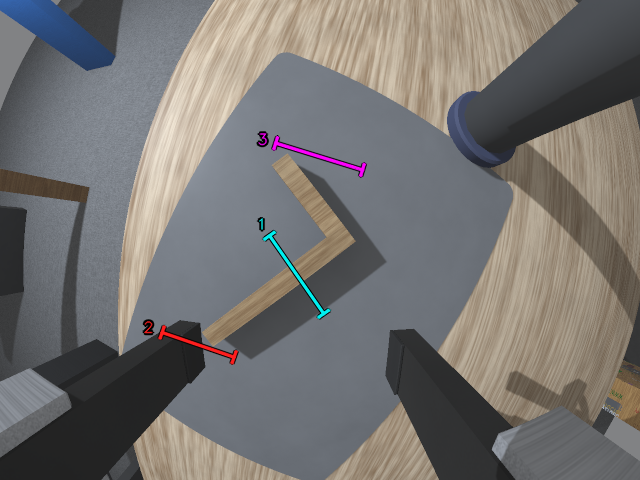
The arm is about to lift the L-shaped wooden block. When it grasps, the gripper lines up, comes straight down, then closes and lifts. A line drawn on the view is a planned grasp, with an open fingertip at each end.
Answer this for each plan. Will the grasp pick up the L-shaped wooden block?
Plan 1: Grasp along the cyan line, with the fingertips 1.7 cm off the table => Yes
